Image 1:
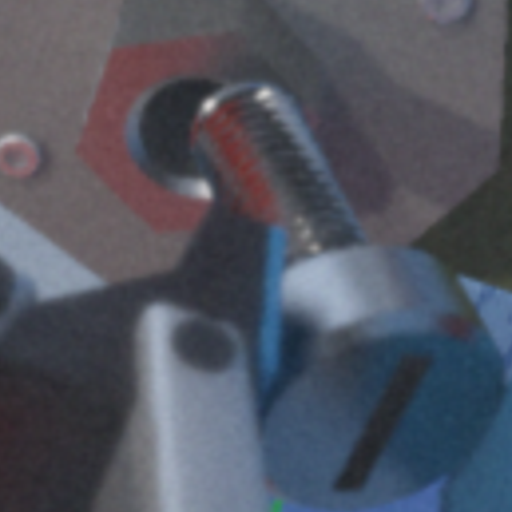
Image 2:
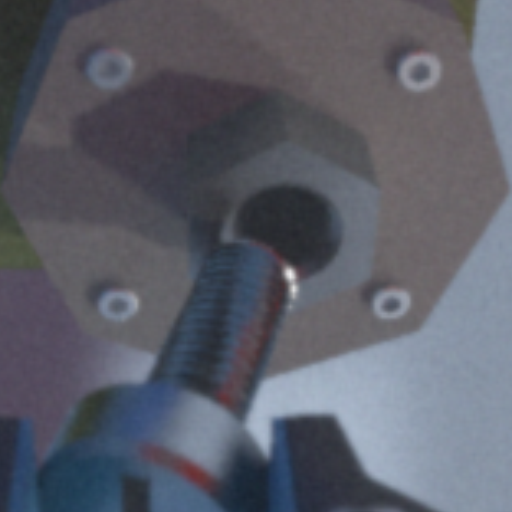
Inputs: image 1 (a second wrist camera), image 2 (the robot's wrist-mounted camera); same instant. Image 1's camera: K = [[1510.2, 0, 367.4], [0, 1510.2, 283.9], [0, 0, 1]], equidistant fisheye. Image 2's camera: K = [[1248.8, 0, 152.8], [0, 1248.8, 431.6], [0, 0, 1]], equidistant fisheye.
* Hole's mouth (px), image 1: (195, 136)
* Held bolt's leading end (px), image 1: (245, 127)
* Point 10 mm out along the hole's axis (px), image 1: (188, 186)
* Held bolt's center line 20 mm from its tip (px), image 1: (300, 248)
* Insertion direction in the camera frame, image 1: [-0.03, -0.58, 0.81]
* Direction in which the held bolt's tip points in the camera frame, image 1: [-0.31, -0.63, 0.71]
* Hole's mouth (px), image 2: (283, 234)
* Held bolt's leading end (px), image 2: (249, 278)
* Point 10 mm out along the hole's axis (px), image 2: (290, 282)
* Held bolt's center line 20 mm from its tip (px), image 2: (204, 381)
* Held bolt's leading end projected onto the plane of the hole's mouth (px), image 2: (248, 264)
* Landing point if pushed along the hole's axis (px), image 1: (246, 113)

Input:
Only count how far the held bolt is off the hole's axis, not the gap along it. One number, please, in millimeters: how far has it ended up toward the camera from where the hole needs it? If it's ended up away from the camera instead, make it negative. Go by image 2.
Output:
-3.8 mm

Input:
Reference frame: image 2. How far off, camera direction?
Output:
3.8 mm too far from the camera.

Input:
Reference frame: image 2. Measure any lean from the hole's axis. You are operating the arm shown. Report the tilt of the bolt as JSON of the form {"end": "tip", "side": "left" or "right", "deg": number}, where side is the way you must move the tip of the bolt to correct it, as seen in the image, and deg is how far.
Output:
{"end": "tip", "side": "left", "deg": 18}

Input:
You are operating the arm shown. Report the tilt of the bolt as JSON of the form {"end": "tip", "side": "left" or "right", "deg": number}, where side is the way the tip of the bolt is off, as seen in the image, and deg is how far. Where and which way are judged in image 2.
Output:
{"end": "tip", "side": "right", "deg": 18}
